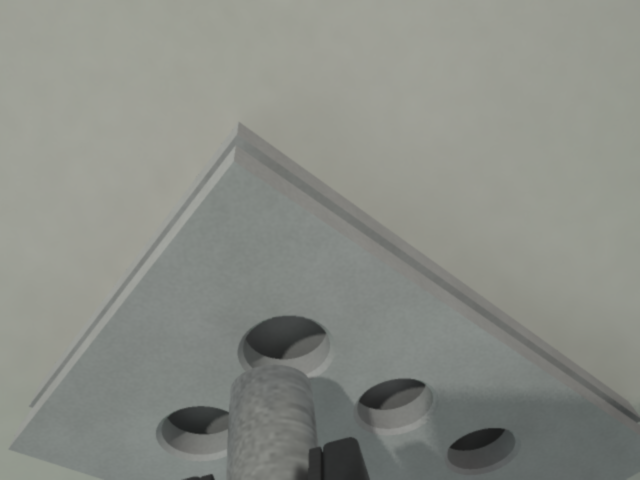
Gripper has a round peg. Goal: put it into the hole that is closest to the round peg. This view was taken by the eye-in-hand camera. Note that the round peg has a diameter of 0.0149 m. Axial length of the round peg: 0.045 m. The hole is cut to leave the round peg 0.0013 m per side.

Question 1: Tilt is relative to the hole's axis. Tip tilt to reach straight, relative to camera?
4° away from the camera.
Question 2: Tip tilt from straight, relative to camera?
4° toward the camera.
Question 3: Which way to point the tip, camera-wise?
Away from the camera.
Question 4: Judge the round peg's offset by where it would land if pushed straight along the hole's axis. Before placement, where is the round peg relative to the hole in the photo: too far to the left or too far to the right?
It's too far to the left.
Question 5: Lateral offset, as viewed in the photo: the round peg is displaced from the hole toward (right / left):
Left
